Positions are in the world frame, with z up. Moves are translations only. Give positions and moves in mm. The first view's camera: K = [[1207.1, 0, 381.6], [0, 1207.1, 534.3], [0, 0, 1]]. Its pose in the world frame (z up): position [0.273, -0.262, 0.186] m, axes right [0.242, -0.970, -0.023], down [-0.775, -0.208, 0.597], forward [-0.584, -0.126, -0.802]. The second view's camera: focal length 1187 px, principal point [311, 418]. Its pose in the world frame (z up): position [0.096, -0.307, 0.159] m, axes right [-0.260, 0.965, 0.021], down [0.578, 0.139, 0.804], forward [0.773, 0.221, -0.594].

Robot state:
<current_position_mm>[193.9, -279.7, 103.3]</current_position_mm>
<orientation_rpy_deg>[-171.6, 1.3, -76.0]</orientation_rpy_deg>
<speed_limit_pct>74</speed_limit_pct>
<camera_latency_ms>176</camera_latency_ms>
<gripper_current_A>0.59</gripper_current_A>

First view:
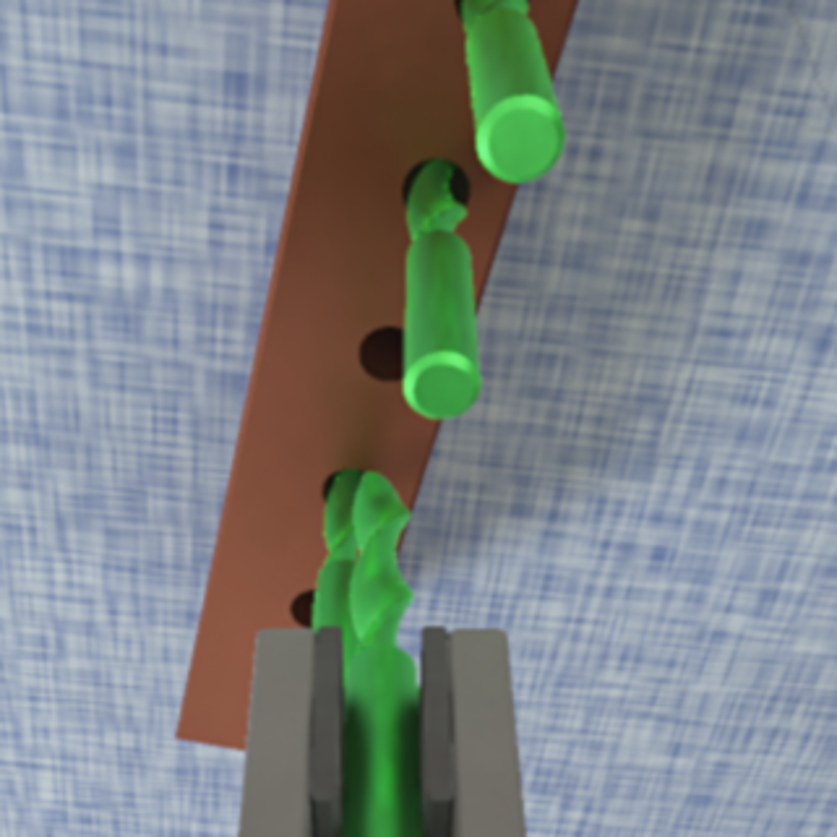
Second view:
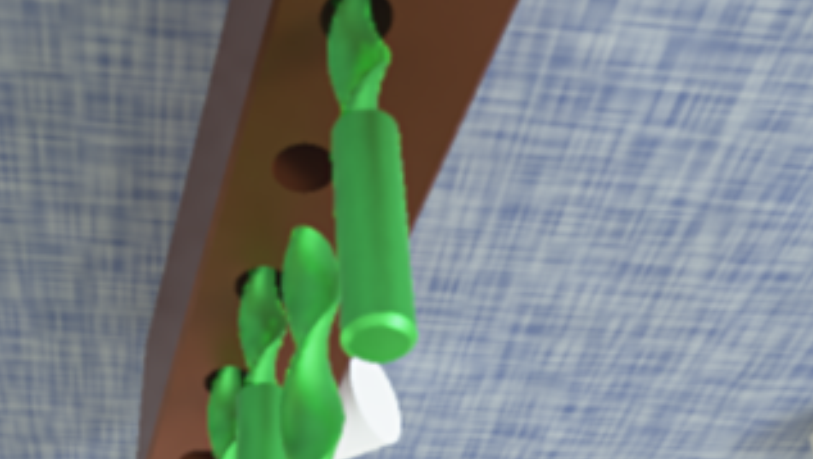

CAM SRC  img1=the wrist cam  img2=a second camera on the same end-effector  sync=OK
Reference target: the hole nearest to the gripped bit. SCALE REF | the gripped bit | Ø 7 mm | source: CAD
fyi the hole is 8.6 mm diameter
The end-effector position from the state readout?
[193.9, -279.7, 103.3]
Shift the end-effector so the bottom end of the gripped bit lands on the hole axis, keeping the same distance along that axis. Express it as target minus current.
[7.7, 1.4, 0.0]
